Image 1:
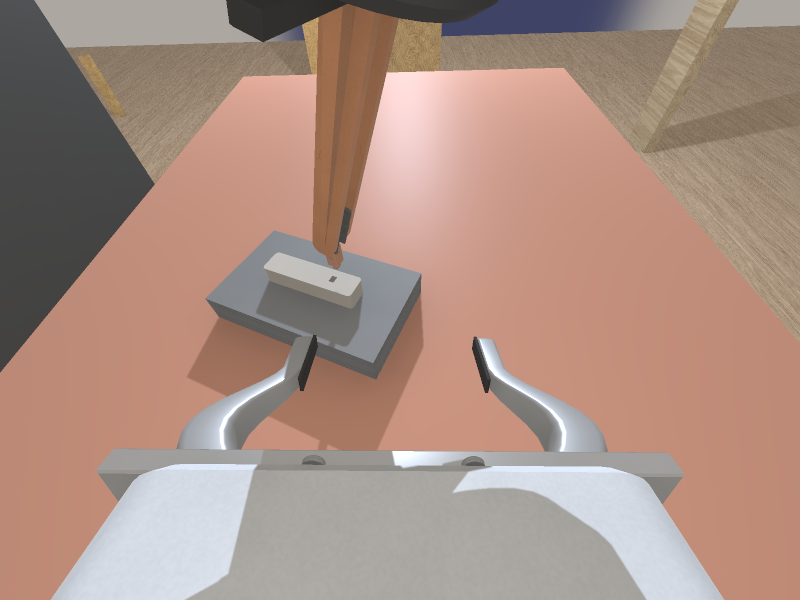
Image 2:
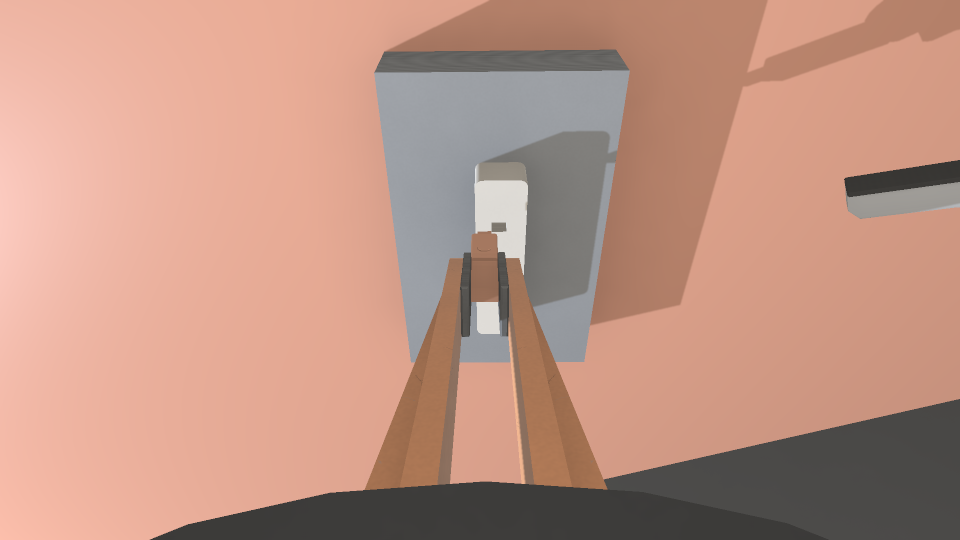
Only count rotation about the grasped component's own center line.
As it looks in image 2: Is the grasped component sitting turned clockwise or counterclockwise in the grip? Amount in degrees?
0°
